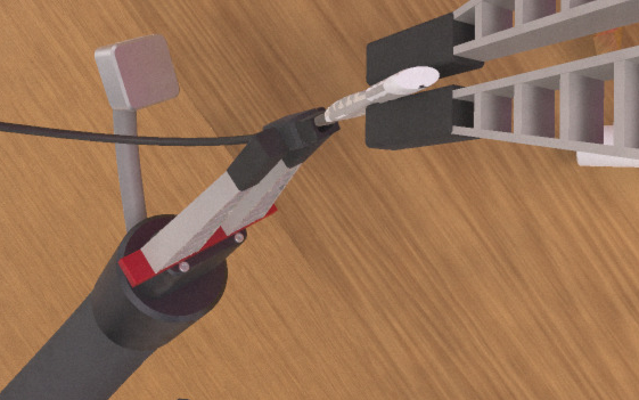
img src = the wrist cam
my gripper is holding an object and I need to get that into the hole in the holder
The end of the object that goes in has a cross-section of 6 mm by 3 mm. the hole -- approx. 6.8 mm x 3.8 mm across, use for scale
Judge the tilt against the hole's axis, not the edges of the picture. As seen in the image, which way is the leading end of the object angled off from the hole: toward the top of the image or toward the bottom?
bottom
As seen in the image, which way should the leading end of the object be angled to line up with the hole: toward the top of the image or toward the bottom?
top
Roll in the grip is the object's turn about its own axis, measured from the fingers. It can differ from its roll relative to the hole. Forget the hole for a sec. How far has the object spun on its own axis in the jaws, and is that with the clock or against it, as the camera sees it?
12 degrees against the clock
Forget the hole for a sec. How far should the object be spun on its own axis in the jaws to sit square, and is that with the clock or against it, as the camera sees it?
12 degrees with the clock
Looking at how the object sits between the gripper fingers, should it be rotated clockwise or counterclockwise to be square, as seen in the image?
Clockwise
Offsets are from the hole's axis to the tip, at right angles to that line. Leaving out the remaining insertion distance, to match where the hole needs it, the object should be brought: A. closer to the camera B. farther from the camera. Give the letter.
B
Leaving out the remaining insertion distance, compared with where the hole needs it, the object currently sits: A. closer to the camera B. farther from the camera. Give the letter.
A
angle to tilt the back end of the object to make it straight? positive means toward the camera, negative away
-18°
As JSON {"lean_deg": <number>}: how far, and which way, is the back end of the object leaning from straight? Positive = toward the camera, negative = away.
{"lean_deg": 18}
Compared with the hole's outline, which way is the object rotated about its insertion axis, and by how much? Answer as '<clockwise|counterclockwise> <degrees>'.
clockwise 14
